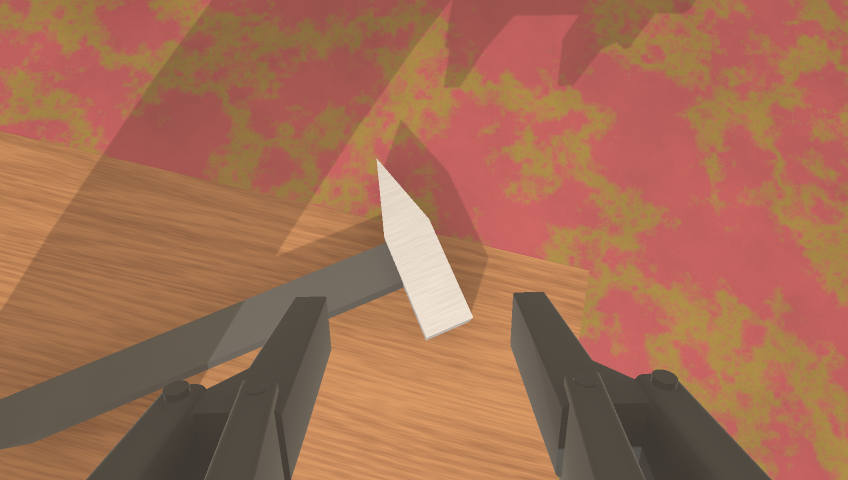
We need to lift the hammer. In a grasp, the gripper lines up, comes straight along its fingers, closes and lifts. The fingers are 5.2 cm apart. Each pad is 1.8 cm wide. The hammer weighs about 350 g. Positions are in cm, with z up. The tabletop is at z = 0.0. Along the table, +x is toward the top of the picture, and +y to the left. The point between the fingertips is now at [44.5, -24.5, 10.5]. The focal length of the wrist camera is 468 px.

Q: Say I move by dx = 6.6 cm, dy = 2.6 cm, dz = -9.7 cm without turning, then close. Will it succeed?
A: No.
